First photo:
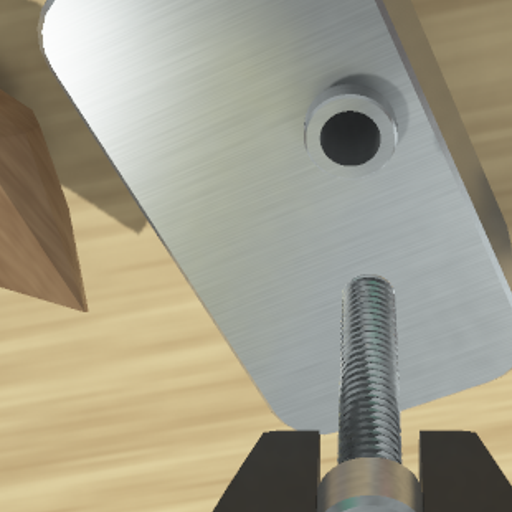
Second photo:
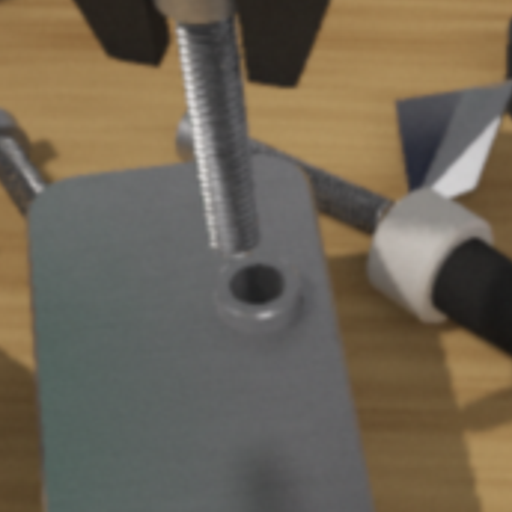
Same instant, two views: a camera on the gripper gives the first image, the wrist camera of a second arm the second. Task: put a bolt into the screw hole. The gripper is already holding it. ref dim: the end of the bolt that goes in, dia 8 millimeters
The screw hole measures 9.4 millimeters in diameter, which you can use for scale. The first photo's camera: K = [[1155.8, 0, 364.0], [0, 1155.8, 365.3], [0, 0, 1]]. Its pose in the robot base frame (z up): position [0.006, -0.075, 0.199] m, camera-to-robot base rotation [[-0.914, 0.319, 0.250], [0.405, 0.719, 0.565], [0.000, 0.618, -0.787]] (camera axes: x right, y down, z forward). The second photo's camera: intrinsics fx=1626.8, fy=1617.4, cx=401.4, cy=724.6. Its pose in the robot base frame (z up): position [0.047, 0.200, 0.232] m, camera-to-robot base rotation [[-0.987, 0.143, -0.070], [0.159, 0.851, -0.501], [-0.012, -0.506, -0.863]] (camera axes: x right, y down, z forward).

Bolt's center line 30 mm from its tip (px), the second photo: (212, 69)
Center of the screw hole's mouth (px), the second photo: (257, 284)
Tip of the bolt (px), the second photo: (234, 240)
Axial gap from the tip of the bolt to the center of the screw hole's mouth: 22.4 mm
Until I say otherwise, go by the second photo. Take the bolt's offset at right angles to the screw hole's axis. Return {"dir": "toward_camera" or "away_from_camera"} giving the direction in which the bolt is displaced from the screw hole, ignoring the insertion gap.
{"dir": "toward_camera"}
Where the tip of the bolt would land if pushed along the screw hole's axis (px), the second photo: (248, 346)
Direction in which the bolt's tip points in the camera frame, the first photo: [0.00, -0.62, 0.79]
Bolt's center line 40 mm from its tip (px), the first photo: (369, 487)
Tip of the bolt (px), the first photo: (368, 295)
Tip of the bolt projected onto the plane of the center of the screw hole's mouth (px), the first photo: (368, 215)
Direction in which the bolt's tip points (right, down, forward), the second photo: [0.01, 0.51, 0.86]
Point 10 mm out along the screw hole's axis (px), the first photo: (349, 170)
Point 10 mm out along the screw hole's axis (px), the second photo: (252, 238)
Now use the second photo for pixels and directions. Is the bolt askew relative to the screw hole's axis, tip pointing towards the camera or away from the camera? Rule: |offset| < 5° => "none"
none
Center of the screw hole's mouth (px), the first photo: (350, 139)
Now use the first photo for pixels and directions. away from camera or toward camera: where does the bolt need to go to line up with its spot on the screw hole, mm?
toward camera, 13.6 mm
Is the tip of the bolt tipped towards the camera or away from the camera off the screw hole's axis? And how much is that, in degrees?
0.0°
